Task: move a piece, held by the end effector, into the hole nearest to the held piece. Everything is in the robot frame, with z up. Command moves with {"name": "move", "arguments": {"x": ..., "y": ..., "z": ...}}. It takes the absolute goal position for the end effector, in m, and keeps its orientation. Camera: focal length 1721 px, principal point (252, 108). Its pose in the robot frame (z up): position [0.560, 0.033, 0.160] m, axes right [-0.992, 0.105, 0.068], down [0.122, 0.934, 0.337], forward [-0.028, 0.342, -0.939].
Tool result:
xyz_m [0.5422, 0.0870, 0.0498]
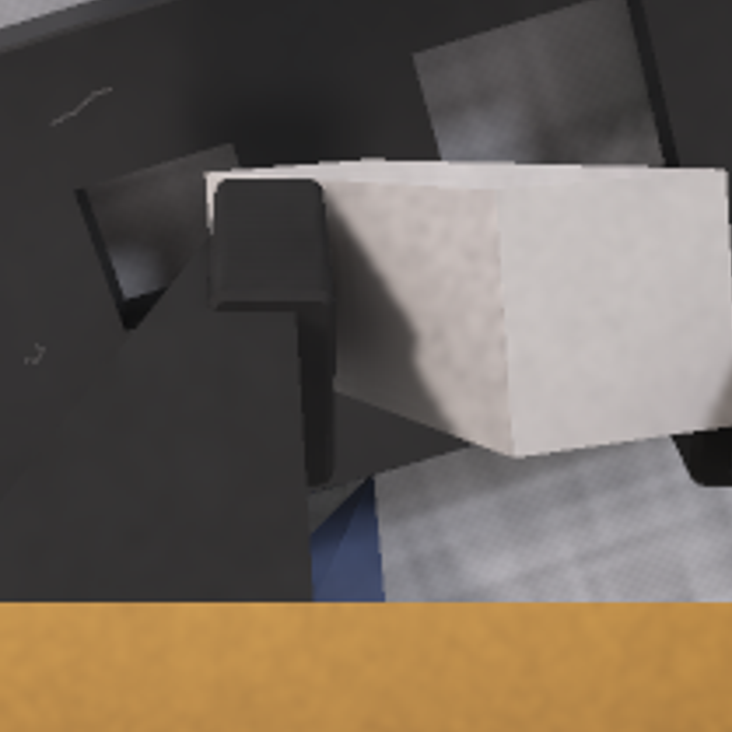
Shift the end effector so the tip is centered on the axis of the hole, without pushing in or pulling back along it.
{"name": "move", "arguments": {"x": 0.5523, "y": 0.0896, "z": 0.0498}}

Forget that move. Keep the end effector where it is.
{"name": "move", "arguments": {"x": 0.5422, "y": 0.0870, "z": 0.0498}}
